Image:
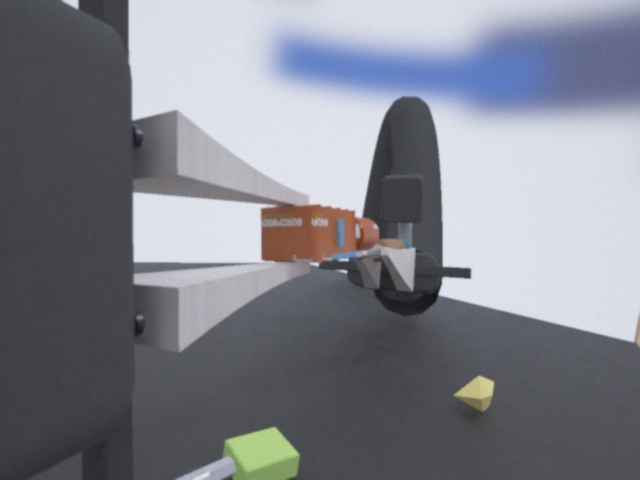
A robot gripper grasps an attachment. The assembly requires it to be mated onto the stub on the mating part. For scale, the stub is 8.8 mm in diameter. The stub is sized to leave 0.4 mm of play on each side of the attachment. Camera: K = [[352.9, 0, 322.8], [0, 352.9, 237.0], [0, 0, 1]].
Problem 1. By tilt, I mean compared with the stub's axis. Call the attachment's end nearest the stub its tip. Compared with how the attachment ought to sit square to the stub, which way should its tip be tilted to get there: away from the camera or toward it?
Toward it
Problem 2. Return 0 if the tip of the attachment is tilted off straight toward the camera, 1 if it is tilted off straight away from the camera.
1
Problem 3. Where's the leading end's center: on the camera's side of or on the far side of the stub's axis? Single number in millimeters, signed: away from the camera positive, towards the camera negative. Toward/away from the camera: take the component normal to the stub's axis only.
-5.2
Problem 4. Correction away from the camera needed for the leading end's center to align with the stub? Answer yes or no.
yes
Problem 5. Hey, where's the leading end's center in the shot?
(363, 234)
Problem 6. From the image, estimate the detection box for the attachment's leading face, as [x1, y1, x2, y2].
[348, 218, 379, 250]
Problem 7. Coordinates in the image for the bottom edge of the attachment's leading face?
(364, 250)
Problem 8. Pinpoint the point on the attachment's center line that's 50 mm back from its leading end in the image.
(324, 234)
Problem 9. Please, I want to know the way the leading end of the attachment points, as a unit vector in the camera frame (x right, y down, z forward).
[0.45, 0.00, 0.89]
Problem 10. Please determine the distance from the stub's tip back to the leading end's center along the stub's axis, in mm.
3.5 mm
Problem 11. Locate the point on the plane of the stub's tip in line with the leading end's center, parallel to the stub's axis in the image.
(366, 234)
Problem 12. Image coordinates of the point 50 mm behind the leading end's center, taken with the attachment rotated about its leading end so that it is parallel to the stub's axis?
(318, 234)
